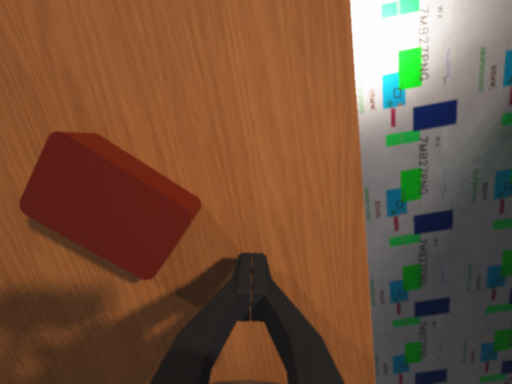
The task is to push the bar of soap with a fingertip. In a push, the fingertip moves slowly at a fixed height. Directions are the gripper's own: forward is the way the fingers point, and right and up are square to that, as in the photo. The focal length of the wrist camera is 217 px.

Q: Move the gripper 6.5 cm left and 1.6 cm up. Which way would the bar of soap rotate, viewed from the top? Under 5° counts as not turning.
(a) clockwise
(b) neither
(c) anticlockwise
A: a
